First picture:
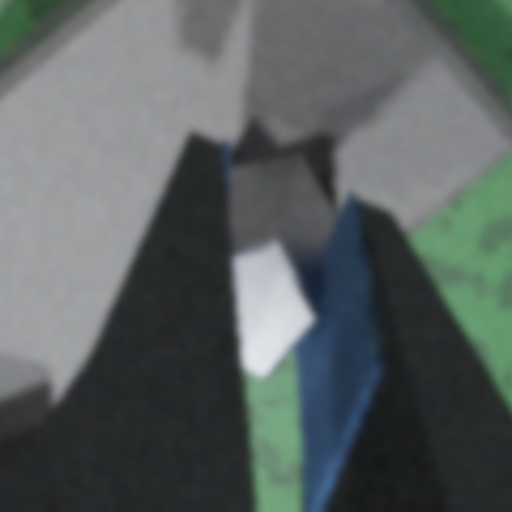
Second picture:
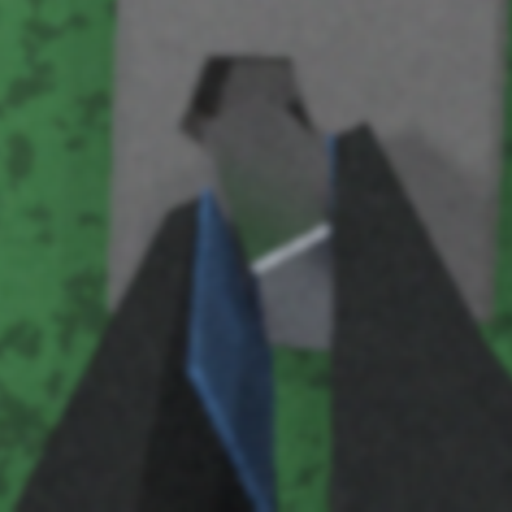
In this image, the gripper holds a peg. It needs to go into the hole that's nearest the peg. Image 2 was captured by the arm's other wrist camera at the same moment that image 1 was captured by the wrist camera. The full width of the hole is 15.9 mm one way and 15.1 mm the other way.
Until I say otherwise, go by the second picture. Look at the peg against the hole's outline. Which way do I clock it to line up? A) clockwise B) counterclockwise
A
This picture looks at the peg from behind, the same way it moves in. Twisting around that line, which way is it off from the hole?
Counterclockwise.
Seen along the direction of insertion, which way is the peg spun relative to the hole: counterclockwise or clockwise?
It's spun counterclockwise.
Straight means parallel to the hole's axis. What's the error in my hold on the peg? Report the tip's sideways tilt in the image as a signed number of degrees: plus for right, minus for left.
-9°
